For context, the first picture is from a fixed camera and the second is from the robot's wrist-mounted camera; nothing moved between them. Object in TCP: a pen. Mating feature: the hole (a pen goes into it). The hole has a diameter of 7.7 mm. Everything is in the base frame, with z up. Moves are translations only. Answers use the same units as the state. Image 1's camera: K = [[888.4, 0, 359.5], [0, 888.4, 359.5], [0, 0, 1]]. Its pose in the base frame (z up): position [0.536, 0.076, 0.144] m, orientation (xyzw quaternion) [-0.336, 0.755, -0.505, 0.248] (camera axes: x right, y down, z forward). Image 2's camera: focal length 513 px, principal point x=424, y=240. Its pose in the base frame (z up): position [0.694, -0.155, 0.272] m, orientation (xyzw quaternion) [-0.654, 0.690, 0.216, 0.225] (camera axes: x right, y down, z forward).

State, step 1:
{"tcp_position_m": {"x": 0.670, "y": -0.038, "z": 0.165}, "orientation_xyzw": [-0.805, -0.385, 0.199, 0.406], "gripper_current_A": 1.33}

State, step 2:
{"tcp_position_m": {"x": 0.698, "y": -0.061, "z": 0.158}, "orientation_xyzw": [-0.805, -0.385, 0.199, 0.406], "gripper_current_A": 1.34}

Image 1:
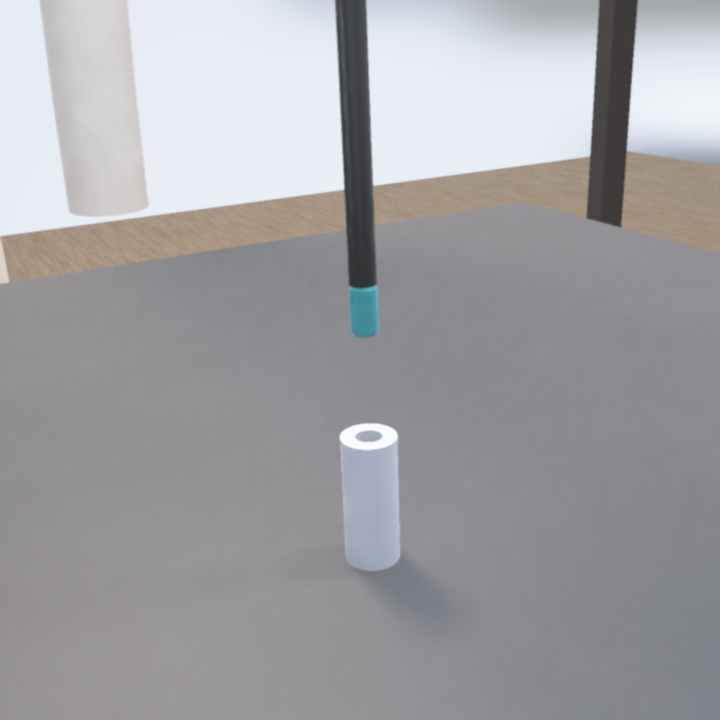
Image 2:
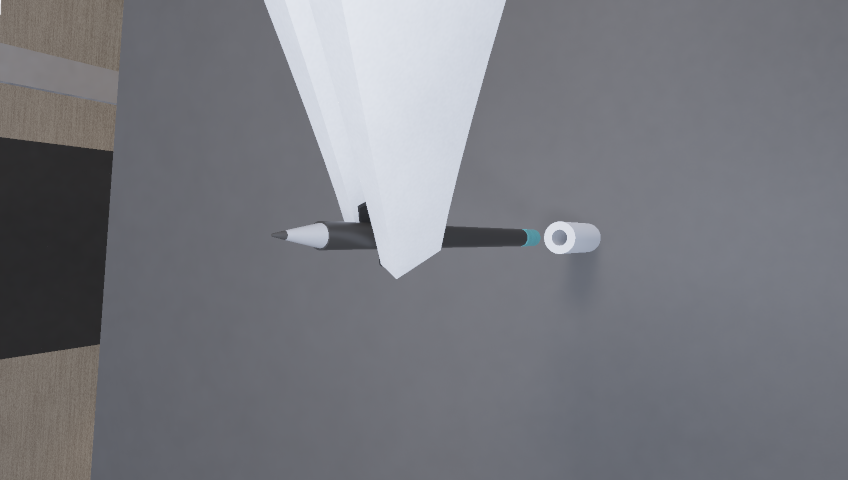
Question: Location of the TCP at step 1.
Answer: {"x": 0.670, "y": -0.038, "z": 0.165}

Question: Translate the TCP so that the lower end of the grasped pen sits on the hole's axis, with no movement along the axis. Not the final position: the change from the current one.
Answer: {"x": 0.000, "y": 0.000, "z": 0.000}

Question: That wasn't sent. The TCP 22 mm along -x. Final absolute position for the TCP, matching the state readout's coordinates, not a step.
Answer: {"x": 0.676, "y": -0.061, "z": 0.158}
